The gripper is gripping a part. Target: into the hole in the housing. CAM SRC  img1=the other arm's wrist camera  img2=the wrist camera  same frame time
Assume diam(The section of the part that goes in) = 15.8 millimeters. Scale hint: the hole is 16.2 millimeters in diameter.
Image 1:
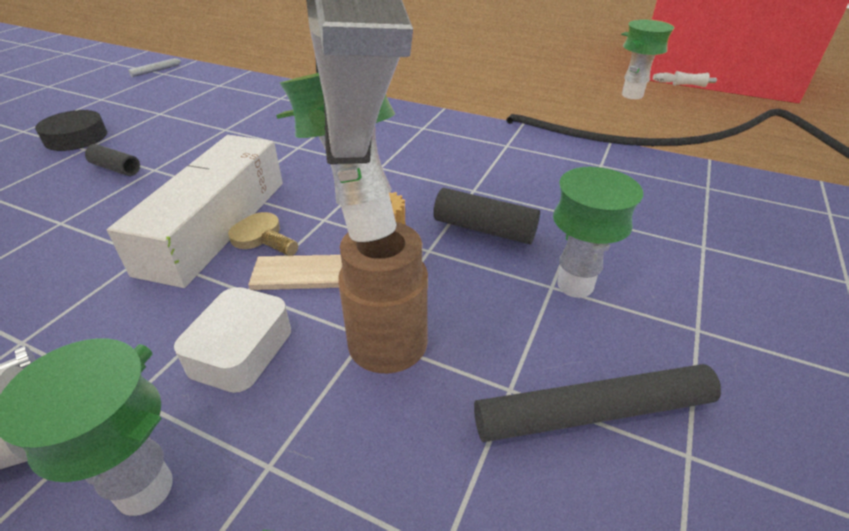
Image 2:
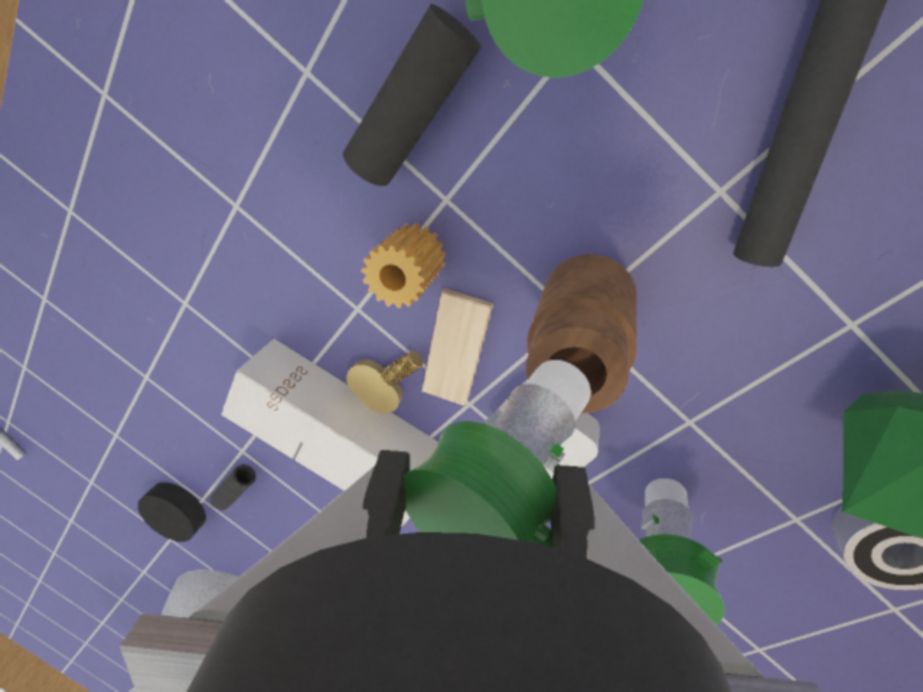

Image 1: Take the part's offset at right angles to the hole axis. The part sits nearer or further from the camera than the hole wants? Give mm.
Further, 2.5 mm.

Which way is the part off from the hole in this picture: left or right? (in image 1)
left

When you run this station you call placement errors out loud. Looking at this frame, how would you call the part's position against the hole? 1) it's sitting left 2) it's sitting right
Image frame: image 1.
1

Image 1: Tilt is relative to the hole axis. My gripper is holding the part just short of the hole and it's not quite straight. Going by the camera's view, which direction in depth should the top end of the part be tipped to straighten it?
Toward the camera

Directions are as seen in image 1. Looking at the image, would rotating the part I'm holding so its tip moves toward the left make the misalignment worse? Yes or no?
No

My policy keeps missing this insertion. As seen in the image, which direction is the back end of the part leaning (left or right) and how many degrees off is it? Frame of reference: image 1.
Left, 9.5 degrees
